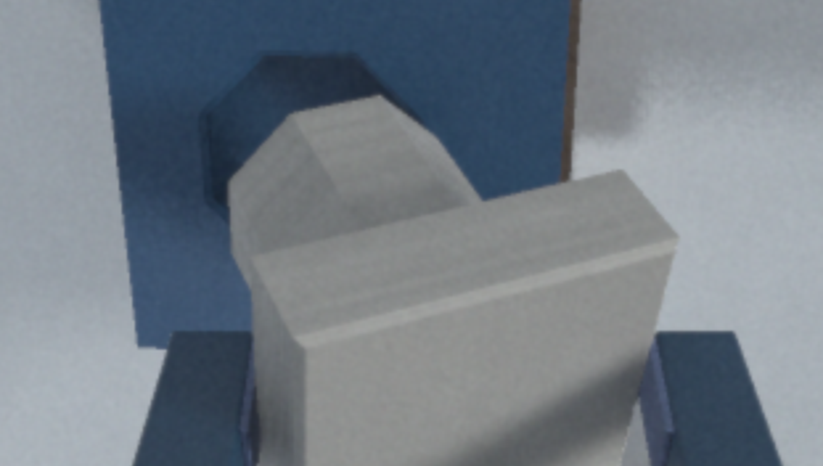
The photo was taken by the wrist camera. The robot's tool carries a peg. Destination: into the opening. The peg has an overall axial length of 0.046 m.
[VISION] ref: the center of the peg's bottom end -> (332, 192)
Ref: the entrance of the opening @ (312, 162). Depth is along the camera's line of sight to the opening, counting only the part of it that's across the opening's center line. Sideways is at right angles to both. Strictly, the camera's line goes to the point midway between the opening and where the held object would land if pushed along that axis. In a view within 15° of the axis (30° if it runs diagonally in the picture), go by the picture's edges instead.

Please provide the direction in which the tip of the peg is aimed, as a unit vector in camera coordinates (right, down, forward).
[-0.40, -0.69, 0.61]
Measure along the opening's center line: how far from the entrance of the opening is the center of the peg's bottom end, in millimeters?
12 mm
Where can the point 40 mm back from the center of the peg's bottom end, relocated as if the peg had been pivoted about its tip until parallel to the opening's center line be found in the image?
(282, 327)
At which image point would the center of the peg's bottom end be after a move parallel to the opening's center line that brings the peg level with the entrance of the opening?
(343, 162)
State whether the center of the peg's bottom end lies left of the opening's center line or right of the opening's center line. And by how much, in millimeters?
Right, 4 mm
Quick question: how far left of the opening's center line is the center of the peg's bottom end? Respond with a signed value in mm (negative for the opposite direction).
-4
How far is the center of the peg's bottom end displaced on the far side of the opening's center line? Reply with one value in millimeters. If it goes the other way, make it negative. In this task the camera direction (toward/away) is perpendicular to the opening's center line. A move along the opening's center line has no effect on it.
-2
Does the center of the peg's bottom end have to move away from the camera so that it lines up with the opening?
Yes
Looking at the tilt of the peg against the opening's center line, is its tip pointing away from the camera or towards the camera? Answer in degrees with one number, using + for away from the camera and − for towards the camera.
-6.6
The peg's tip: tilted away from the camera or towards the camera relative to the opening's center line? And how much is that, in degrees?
Towards, 6.6 deg
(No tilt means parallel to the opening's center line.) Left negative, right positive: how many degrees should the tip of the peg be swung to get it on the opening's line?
33.1°
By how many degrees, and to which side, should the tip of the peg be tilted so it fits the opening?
33.1° to the right
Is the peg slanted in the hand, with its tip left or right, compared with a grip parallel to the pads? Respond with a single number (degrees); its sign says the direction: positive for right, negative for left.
-23.8
